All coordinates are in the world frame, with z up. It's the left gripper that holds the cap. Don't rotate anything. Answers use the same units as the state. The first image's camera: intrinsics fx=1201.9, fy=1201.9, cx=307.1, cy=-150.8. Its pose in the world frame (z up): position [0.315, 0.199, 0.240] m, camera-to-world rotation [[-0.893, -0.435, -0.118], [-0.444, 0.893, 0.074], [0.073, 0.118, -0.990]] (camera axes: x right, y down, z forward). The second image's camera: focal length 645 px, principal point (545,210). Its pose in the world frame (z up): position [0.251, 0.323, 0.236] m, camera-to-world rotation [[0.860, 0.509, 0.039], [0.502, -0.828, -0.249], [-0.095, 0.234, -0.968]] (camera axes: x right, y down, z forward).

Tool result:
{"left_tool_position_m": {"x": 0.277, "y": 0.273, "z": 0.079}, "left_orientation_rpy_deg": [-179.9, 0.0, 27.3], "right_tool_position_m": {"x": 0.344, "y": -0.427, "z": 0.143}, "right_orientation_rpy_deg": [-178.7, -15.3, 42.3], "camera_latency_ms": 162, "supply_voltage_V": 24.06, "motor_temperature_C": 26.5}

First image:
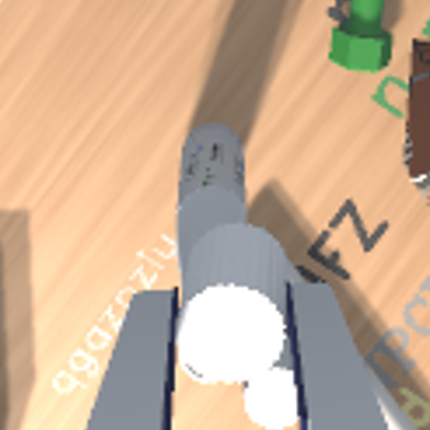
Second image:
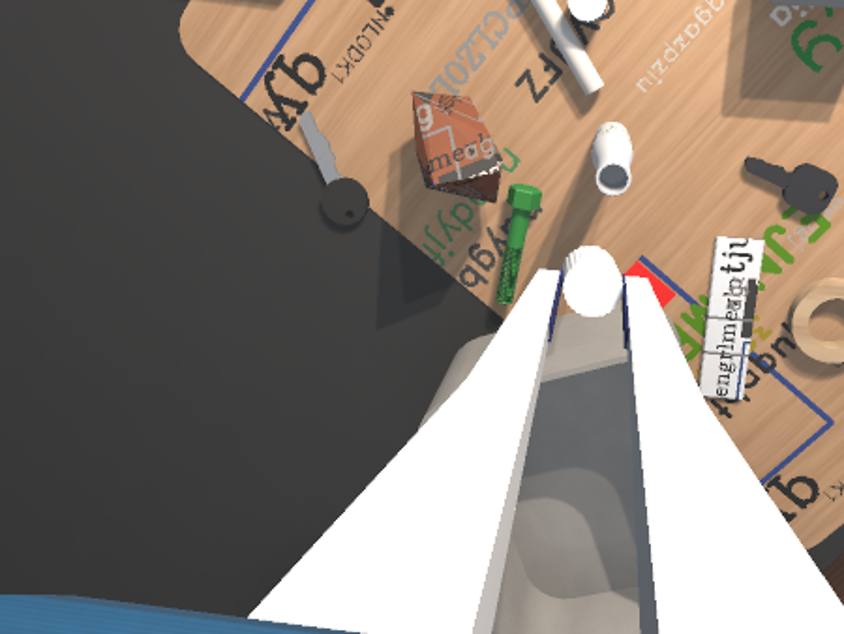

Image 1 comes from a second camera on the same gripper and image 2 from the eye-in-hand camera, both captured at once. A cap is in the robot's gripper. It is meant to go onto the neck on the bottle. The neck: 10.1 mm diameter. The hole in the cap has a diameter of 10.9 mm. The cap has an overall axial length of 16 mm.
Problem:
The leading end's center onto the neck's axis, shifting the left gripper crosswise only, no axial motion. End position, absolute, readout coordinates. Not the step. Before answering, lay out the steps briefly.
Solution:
Now at {"x": 0.277, "y": 0.273, "z": 0.079}
Move by {"x": -0.006, "y": 0.022, "z": 0.000}
x: 0.277 - 0.006 = 0.271
y: 0.273 + 0.022 = 0.295
z: 0.079 + 0.000 = 0.079
=> {"x": 0.271, "y": 0.295, "z": 0.079}
